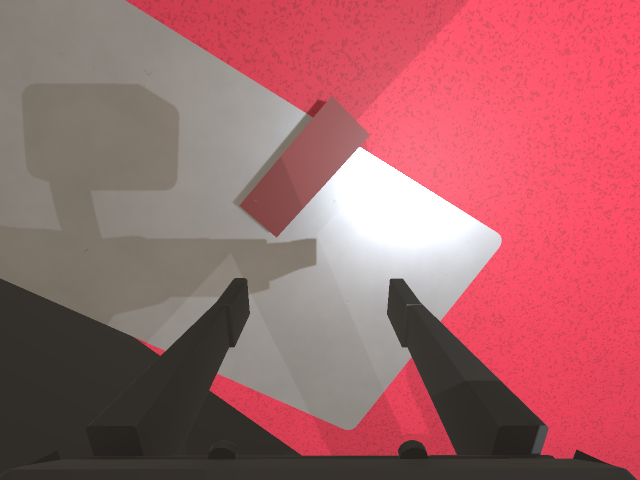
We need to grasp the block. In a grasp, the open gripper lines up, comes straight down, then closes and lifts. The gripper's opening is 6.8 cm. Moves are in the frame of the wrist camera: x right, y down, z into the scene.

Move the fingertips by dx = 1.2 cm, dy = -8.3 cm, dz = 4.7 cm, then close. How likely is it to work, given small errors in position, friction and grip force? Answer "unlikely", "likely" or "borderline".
unlikely

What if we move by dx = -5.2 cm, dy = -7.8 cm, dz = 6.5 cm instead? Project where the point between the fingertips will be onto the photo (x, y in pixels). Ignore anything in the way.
(248, 172)

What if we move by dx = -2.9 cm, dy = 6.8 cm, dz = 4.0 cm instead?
(273, 389)

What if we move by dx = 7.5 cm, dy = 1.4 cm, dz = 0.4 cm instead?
(466, 322)

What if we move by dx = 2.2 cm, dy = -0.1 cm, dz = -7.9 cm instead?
(434, 384)

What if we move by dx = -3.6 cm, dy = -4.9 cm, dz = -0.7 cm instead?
(240, 193)

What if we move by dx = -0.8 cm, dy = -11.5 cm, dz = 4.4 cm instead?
(306, 108)

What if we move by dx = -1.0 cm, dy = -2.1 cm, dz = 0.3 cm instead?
(299, 254)
